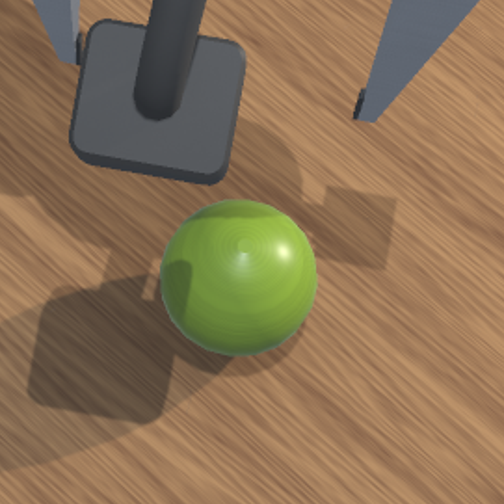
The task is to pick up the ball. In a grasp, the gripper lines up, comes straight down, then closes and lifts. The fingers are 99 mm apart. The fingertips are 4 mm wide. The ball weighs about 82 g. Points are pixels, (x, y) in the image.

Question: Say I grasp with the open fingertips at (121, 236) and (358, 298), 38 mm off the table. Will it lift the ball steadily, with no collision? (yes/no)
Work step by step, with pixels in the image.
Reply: Way in: clear.
The fingers overlap it by 26 mm from their tips.
Width at the pads: 61 mm
Once gripped, the pads press on it about 10° from head-on.
Weight: about 82 g
Center of mass: (238, 278), 2 mm horizontally from the middle of where it's gripped
The pads can hold that.
Answer: yes
